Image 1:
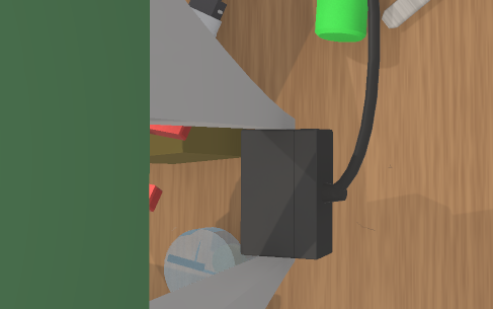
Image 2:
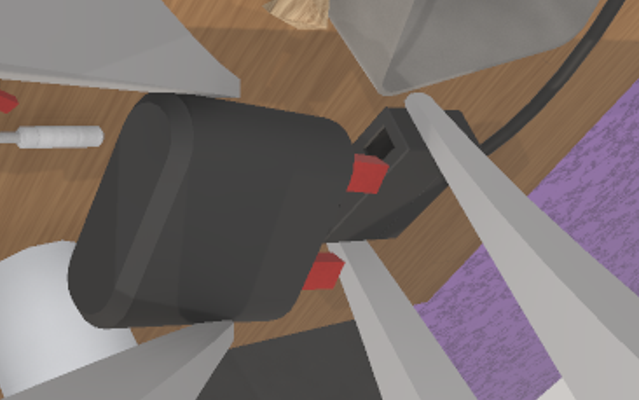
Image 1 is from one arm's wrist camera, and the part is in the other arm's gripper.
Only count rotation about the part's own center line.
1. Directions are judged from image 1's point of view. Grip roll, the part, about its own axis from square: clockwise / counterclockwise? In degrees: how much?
Counterclockwise, 24.8°
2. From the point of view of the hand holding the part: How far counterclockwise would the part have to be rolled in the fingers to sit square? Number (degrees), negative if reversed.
24.8
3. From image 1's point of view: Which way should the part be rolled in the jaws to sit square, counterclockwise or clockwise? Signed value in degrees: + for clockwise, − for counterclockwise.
24.8
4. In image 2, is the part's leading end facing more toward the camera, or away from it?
Away
